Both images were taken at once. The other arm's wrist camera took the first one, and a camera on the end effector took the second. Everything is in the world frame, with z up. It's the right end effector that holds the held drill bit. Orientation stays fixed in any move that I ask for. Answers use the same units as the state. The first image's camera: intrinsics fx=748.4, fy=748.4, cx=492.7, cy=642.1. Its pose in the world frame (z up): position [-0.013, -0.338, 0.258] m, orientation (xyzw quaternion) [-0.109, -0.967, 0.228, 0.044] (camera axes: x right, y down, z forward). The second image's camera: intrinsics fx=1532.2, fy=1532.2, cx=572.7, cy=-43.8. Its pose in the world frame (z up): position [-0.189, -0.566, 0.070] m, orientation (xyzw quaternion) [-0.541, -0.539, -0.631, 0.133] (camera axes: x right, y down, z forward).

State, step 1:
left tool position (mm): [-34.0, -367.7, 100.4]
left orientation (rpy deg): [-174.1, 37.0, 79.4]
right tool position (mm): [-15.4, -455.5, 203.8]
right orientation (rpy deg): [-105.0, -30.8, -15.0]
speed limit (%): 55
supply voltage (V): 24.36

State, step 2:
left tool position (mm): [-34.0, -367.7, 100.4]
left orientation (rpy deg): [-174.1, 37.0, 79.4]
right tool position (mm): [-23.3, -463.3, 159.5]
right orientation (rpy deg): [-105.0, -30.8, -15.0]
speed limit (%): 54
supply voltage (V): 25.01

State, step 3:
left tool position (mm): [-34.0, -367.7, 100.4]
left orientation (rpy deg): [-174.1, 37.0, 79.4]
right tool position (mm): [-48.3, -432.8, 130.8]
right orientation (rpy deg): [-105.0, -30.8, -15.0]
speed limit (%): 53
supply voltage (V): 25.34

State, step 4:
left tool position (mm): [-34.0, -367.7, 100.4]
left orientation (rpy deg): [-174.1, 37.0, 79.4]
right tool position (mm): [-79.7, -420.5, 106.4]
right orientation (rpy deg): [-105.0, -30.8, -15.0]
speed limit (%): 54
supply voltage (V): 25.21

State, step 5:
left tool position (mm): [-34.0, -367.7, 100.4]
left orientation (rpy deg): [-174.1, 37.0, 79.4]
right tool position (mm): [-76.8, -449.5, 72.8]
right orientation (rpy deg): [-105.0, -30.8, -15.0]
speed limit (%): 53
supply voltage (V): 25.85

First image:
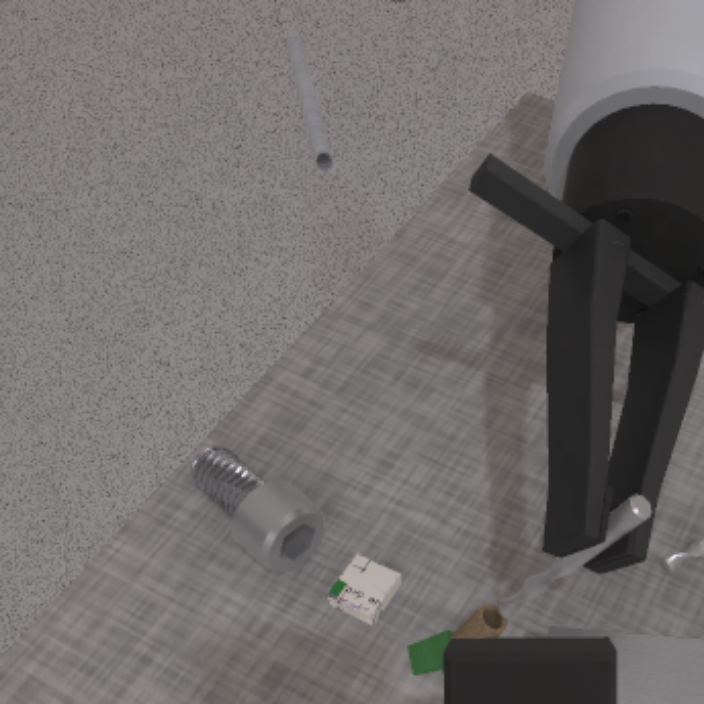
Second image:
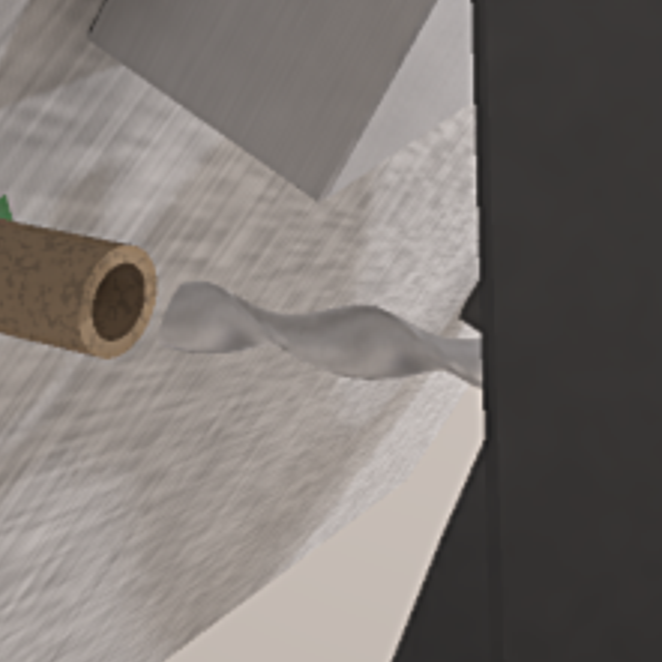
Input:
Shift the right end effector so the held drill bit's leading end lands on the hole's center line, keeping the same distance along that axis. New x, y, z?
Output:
[-77.0, -449.9, 72.7]
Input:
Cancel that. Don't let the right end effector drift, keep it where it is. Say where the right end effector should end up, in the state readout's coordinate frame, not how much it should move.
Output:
[-76.8, -449.5, 72.8]
